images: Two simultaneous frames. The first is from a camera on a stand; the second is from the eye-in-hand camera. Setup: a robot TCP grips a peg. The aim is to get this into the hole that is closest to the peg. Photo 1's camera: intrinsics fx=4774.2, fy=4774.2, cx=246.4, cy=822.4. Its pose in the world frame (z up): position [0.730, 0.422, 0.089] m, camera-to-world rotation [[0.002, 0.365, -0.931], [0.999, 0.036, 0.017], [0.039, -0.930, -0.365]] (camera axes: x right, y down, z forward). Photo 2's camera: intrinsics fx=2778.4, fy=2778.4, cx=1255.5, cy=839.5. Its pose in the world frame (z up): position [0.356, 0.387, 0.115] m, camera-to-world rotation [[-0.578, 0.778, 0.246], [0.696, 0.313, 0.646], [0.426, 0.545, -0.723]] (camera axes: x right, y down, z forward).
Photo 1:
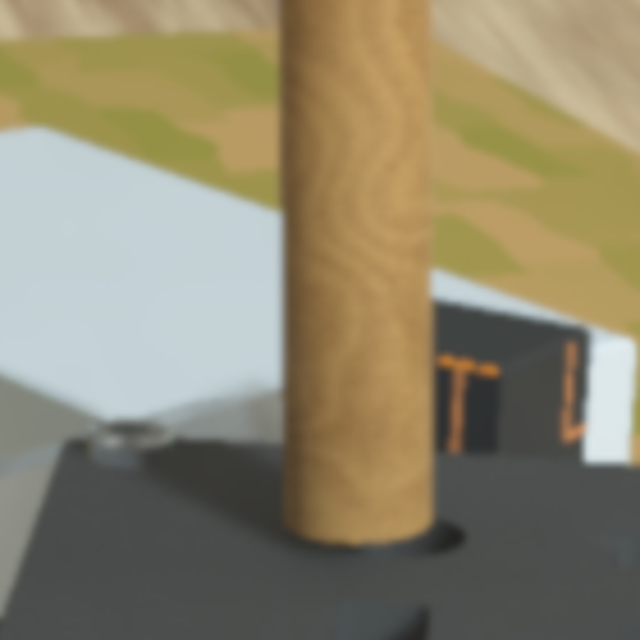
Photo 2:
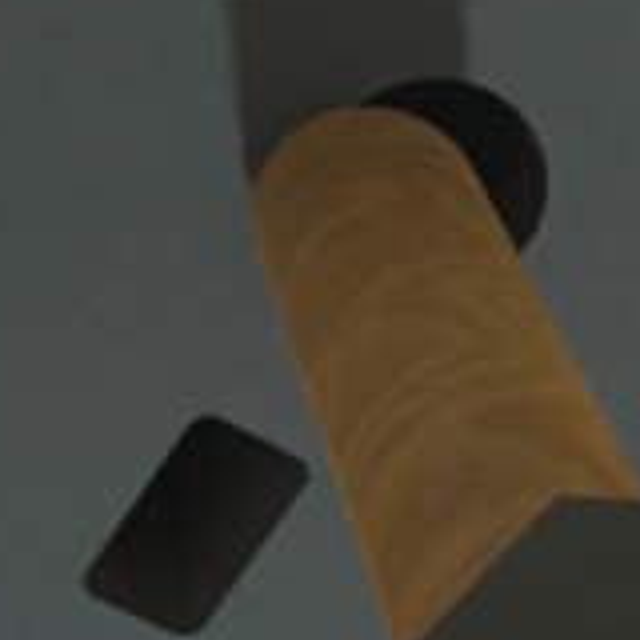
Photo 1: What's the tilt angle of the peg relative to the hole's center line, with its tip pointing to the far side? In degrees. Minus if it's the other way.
-1
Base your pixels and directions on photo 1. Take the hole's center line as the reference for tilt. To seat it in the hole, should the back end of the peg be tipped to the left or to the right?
right
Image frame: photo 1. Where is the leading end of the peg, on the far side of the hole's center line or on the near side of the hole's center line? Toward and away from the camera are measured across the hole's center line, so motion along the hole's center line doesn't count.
near side
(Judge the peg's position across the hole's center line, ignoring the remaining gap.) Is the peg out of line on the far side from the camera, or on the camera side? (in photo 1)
On the camera side, 2.7 mm.
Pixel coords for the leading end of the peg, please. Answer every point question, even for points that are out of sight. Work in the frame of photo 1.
(357, 520)
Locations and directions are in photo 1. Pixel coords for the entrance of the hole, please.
(392, 533)
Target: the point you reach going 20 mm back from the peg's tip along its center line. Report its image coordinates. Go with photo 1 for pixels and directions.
(356, 257)
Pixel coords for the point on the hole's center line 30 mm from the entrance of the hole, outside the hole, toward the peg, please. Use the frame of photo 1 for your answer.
(413, 140)
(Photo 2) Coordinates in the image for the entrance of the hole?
(437, 186)
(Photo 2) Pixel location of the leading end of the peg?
(369, 216)
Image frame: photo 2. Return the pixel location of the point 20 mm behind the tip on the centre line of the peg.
(438, 375)
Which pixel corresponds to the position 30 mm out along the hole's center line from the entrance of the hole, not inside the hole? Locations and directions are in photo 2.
(587, 451)
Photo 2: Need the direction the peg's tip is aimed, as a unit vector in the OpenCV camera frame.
[-0.39, -0.52, 0.76]
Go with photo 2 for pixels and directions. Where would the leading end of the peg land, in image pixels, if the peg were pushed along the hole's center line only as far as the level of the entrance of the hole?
(362, 203)
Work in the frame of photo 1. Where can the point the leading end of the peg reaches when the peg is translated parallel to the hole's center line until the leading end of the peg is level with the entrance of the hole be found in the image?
(356, 543)
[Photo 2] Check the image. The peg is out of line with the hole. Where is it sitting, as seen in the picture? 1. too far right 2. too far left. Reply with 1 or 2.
2
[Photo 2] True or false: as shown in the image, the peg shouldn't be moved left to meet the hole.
True
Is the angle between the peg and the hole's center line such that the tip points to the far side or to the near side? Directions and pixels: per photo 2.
far side
